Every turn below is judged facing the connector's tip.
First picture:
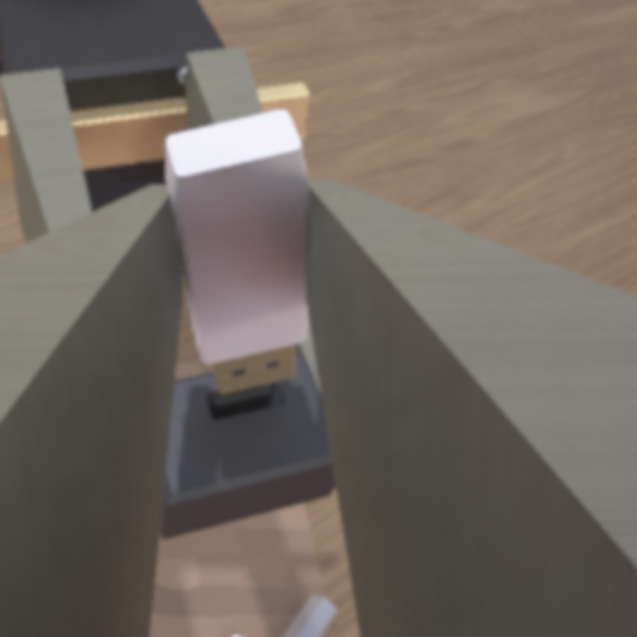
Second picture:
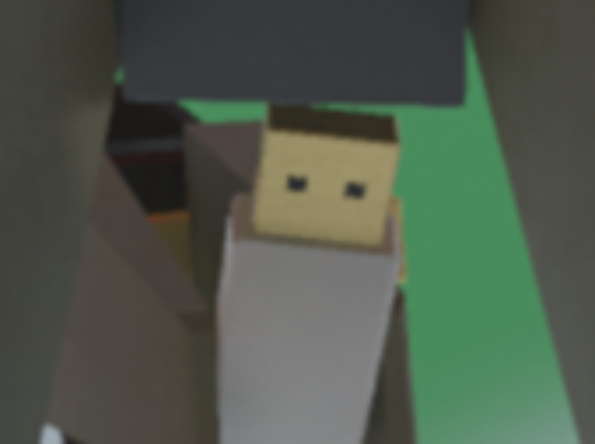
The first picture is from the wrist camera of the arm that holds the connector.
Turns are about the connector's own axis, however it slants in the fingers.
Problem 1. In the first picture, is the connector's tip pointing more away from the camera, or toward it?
away
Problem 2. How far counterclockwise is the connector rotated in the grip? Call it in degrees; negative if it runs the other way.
-13
